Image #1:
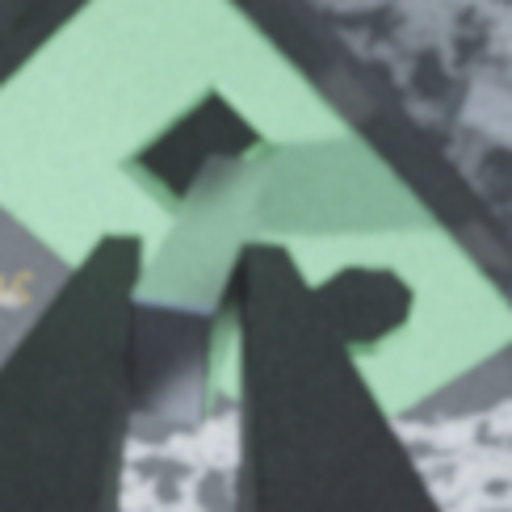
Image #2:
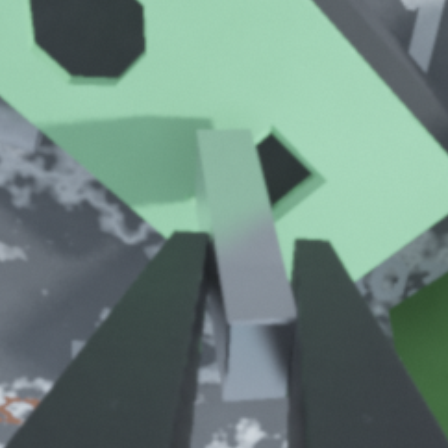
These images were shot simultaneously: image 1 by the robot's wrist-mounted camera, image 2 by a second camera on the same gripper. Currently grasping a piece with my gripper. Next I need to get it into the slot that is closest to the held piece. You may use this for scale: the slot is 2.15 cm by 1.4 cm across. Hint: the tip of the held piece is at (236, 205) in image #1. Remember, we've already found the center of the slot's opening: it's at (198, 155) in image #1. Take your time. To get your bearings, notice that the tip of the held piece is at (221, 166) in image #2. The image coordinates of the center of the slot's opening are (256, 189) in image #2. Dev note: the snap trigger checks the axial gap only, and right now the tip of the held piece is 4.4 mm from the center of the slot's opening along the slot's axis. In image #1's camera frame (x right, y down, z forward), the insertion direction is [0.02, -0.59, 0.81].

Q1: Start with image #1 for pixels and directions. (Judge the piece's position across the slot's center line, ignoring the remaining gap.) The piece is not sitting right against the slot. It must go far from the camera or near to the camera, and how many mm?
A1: Near to the camera, by 7.3 mm.

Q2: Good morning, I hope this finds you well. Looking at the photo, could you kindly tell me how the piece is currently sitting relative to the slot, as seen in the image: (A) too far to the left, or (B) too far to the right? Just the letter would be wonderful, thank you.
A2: B

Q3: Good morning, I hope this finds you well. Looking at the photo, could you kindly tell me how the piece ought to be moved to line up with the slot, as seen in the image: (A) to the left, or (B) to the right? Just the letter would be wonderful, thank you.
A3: A

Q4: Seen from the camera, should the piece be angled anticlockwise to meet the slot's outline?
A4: No

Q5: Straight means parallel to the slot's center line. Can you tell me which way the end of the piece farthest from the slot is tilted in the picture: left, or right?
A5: Left

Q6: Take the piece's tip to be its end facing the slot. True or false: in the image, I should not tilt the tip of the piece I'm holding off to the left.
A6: False

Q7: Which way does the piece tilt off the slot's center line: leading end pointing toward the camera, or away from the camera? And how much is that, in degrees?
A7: away, 7°

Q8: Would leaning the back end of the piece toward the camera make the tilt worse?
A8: Yes
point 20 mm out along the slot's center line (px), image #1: (193, 213)
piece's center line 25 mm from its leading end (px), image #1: (209, 267)
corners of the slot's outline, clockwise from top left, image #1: (128, 165), (216, 91), (270, 145), (182, 215)
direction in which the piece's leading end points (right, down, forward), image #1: [0.17, -0.46, 0.87]
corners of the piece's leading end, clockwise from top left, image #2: (198, 130), (247, 129), (243, 200), (197, 201)
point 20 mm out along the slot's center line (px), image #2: (254, 239)
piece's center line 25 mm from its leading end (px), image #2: (236, 245)
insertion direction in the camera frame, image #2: [-0.01, -0.57, 0.82]
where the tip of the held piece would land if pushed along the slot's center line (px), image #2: (223, 157)
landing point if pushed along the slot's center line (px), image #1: (236, 192)

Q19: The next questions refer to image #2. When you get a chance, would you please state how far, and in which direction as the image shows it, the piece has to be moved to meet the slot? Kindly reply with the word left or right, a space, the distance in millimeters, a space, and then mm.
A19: right 7.4 mm
